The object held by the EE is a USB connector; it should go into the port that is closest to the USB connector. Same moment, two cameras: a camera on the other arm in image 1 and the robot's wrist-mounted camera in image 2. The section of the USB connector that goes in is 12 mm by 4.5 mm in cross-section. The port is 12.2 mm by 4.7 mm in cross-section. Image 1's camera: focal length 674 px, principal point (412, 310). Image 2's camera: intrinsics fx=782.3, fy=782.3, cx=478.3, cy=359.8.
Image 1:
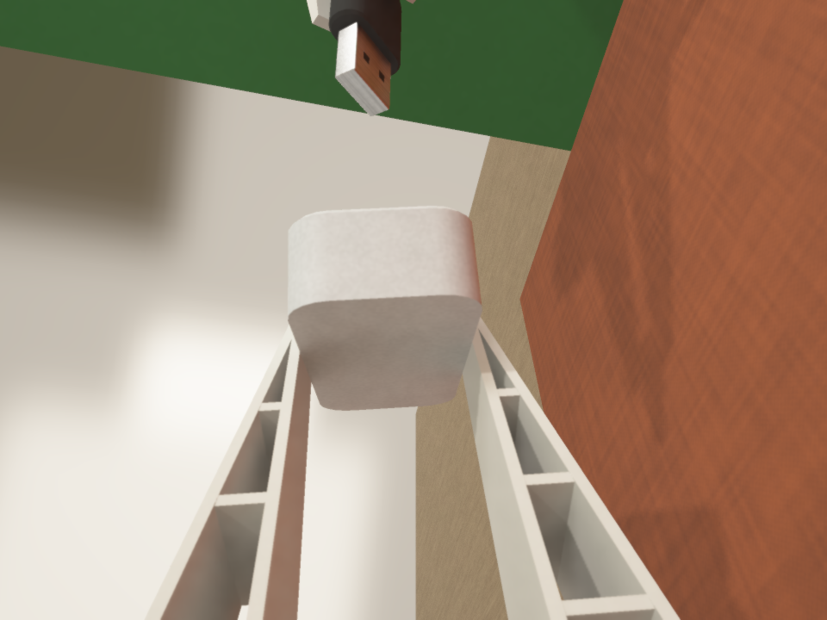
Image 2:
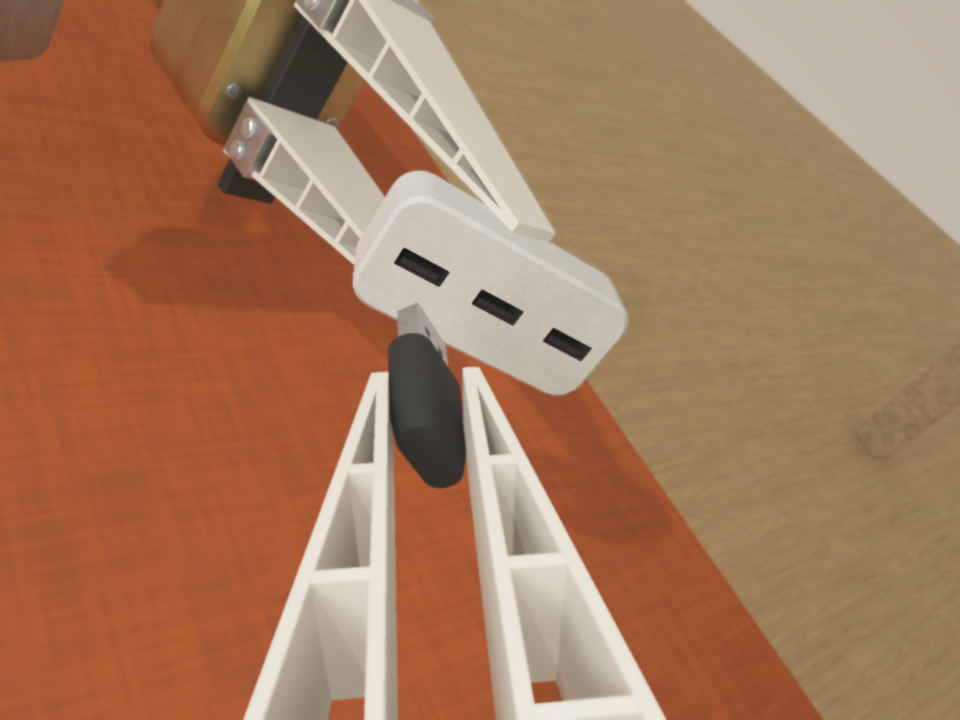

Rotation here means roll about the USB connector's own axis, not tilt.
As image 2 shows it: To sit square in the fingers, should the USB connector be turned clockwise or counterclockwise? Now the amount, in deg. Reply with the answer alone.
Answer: clockwise, 24.9°

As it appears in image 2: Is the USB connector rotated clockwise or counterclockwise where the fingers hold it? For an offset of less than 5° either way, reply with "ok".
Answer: counterclockwise

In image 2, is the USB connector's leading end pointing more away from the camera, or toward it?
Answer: away

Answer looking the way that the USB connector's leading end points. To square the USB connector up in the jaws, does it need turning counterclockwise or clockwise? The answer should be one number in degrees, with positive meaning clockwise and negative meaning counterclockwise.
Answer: +24.9
